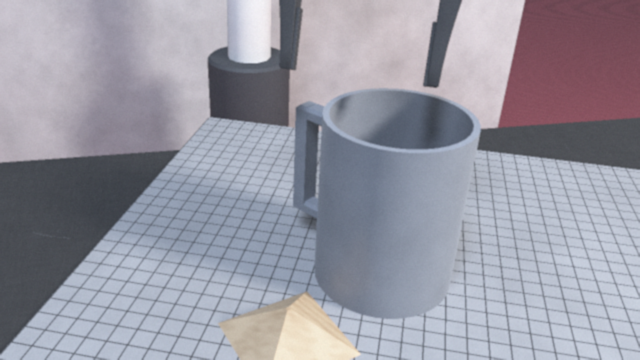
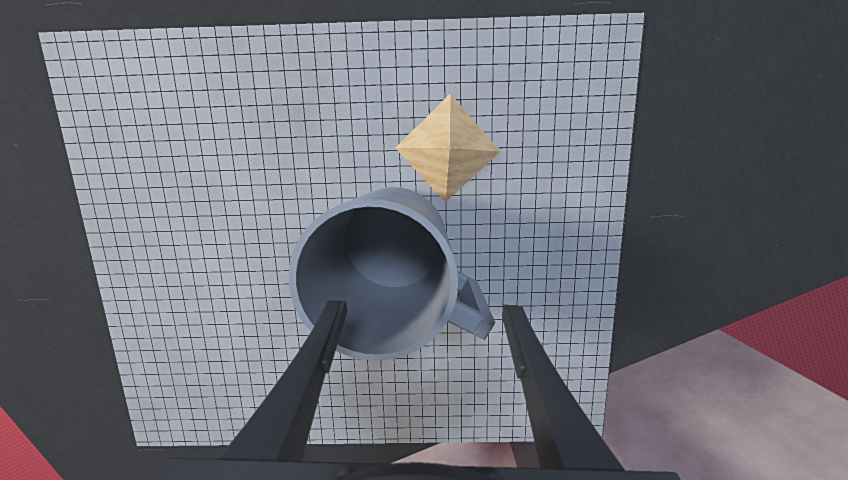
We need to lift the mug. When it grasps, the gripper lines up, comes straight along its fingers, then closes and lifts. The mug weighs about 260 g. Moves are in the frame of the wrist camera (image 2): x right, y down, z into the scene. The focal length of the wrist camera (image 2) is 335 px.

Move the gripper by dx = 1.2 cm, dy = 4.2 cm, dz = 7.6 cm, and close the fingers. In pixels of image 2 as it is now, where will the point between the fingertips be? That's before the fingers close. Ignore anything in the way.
[442, 347]

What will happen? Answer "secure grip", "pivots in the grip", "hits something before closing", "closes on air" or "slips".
closes on air

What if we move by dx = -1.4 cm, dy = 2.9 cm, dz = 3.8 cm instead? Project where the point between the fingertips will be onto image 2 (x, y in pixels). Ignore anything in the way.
[399, 346]

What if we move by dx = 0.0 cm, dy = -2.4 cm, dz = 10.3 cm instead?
[424, 248]

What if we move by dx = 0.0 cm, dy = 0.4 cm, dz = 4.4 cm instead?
[424, 298]

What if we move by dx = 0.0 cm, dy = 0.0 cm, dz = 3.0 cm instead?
[424, 296]
